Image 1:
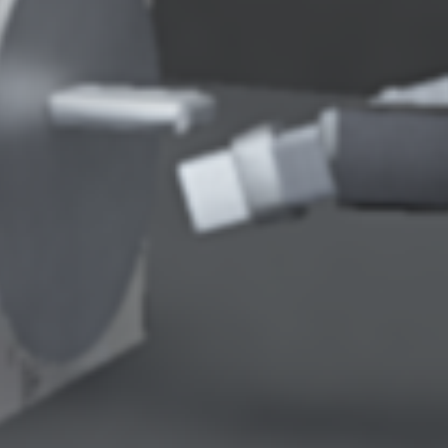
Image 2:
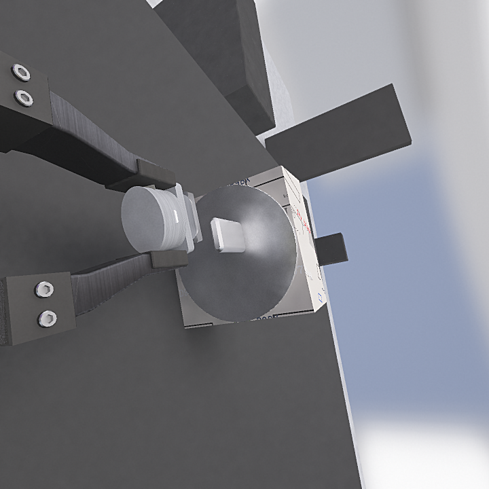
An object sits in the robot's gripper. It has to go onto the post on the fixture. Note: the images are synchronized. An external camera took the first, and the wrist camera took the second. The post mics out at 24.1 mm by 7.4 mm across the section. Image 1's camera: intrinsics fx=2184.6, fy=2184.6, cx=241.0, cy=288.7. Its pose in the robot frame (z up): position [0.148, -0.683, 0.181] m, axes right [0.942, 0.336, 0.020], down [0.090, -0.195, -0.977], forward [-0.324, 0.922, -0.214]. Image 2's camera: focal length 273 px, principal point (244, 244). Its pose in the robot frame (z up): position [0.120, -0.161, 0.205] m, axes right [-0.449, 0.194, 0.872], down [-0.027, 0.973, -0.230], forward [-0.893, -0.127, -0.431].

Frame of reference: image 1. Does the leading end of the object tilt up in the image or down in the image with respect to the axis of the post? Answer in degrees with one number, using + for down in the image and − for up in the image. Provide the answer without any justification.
20
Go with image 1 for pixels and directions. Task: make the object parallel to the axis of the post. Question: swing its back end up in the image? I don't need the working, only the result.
no
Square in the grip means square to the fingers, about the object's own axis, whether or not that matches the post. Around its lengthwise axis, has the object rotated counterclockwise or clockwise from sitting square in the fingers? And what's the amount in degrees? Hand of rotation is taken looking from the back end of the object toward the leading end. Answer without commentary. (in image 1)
0°
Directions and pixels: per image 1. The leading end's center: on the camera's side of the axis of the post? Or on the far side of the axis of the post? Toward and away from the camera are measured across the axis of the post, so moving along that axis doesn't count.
camera's side
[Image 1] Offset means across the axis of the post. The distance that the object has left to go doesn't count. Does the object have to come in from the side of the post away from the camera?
No
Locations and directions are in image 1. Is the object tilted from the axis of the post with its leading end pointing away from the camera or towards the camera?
towards
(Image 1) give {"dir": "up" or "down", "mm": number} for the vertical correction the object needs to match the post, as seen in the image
{"dir": "up", "mm": 19.2}
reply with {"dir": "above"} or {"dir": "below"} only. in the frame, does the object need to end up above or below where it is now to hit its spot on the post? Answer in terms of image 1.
{"dir": "above"}
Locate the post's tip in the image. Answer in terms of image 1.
(201, 113)
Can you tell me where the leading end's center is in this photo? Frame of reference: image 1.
(200, 195)
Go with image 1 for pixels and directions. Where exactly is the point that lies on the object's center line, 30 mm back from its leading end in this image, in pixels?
(322, 160)
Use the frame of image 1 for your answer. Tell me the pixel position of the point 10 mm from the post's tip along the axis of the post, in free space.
(240, 116)
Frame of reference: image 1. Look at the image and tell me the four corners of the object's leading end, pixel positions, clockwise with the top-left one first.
(177, 165), (202, 157), (221, 222), (198, 235)
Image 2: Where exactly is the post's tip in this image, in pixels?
(215, 234)
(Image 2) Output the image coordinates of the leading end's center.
(186, 219)
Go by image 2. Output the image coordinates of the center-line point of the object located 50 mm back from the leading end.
(155, 220)
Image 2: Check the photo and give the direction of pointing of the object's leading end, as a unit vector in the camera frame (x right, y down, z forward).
[0.10, -0.11, 0.99]
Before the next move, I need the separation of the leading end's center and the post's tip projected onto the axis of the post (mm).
5.6 mm
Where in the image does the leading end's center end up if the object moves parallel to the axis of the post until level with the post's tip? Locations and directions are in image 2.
(191, 220)
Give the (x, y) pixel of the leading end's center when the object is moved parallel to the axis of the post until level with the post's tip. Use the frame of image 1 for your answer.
(177, 193)
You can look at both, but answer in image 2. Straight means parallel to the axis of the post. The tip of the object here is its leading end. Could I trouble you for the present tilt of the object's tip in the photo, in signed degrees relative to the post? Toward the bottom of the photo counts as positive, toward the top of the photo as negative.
-4°
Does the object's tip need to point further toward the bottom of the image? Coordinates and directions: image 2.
Yes
